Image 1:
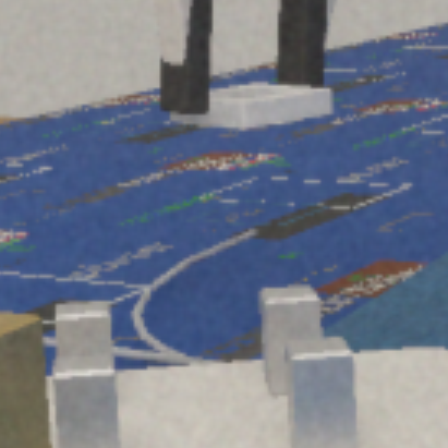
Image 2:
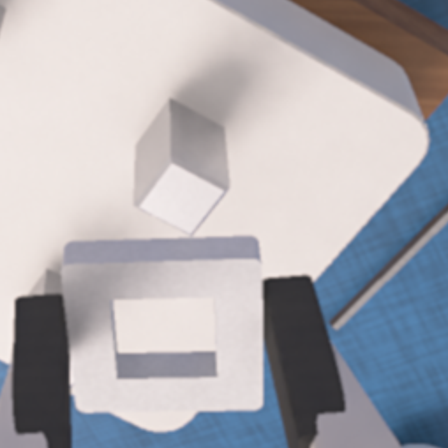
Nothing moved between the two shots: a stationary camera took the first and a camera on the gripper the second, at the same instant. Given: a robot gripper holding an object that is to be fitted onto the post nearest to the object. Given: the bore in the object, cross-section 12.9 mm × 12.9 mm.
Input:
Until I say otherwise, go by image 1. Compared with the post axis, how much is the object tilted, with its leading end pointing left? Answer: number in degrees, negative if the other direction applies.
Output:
0

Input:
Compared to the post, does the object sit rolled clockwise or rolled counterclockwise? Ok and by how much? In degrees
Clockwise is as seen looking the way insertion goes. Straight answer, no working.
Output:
35 degrees counterclockwise

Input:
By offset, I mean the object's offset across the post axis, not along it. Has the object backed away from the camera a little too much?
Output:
Yes

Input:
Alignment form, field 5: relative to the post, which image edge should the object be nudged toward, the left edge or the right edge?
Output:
Right edge
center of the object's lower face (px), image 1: [250, 118]
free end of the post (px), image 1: [289, 292]
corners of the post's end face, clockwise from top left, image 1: [263, 288], [309, 285], [315, 295], [268, 299]
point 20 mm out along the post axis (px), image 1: [284, 196]
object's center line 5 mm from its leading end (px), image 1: [249, 93]
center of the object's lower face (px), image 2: [164, 313]
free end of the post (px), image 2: [181, 199]
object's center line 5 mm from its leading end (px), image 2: [164, 338]
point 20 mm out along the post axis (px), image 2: [183, 276]
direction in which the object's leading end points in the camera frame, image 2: [0.09, -0.52, 0.85]
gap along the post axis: 36.0 mm
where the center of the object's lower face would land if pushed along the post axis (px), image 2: [163, 167]
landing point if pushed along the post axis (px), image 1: [260, 290]

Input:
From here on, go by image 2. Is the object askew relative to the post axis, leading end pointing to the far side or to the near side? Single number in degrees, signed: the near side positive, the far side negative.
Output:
0

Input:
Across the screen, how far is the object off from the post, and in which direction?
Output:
2.7 mm to the left

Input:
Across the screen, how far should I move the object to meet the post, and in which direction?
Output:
2.7 mm to the right
